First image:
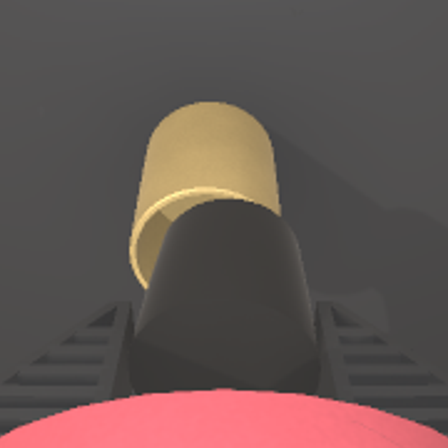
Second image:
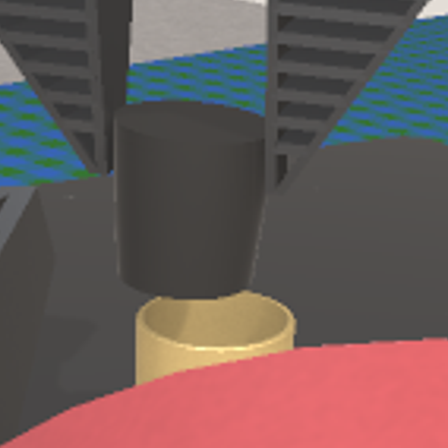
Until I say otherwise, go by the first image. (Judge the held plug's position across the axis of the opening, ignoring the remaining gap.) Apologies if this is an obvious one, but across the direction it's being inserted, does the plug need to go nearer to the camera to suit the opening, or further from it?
further

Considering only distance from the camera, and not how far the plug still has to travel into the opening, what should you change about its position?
Move it farther from the camera

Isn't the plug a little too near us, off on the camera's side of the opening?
Yes

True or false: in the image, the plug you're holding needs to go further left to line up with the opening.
True

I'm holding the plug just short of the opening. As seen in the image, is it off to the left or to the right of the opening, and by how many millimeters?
To the right, 4.8 mm

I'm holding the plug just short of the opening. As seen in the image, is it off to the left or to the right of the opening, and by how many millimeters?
To the right, 4.8 mm

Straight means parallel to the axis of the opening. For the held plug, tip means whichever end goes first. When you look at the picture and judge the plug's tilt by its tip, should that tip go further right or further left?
The tip should go further left.
